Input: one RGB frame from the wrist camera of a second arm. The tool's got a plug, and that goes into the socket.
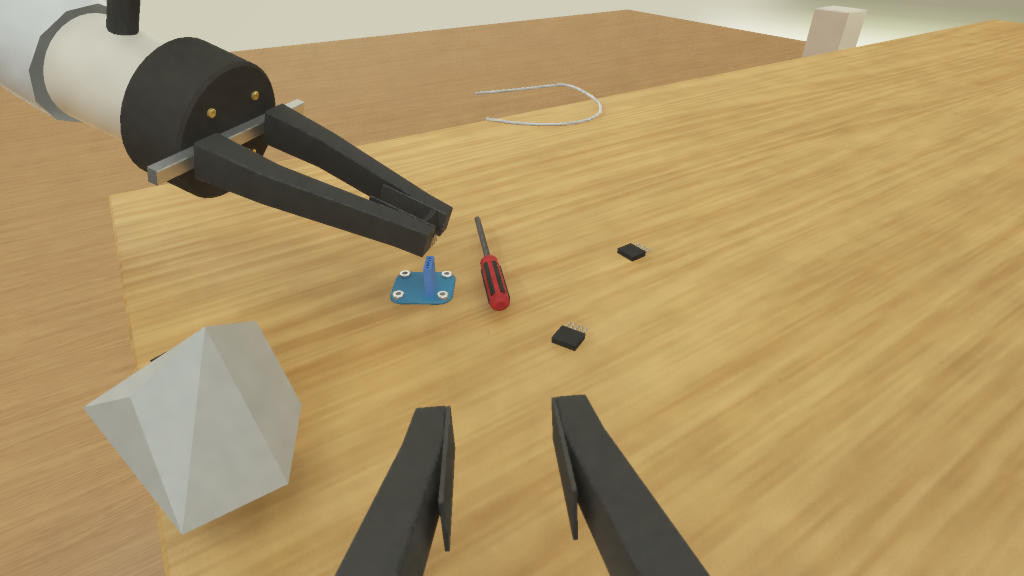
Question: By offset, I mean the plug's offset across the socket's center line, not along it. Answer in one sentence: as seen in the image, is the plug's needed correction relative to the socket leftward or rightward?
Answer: Its needed correction is leftward.
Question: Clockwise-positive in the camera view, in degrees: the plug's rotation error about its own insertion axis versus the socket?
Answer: 16°
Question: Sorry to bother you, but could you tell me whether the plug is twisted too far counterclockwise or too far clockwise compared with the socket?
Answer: Clockwise
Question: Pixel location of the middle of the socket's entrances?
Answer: [428, 262]
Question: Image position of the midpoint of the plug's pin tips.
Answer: [432, 245]
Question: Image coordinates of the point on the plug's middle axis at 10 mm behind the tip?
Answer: [431, 229]
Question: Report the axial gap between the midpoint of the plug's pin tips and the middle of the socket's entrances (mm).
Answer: 10.9
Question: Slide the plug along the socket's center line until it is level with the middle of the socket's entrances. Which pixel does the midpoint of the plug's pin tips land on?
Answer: [434, 262]
